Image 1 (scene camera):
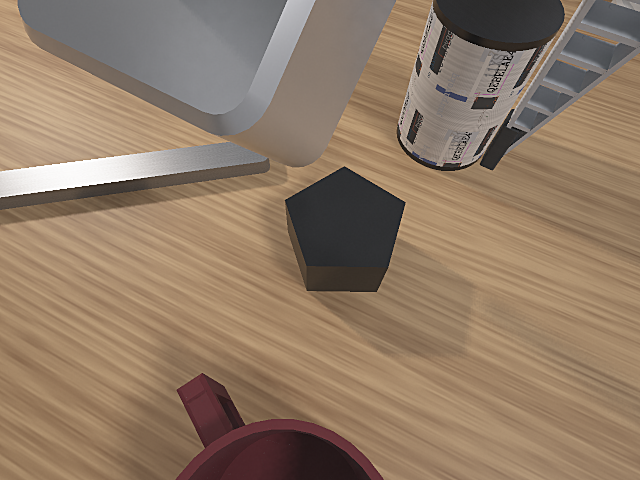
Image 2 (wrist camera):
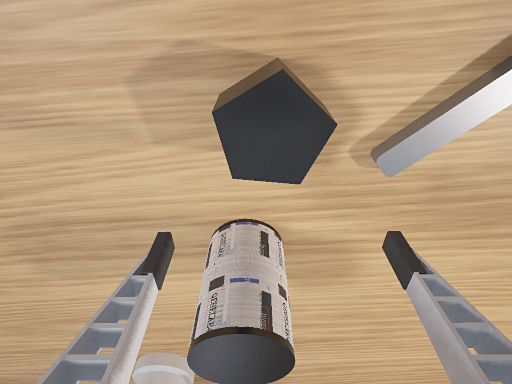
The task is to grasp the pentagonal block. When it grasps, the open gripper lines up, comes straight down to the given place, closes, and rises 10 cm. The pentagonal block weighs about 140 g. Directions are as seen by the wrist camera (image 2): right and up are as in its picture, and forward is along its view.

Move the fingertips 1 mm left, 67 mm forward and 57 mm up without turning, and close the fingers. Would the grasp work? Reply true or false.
true
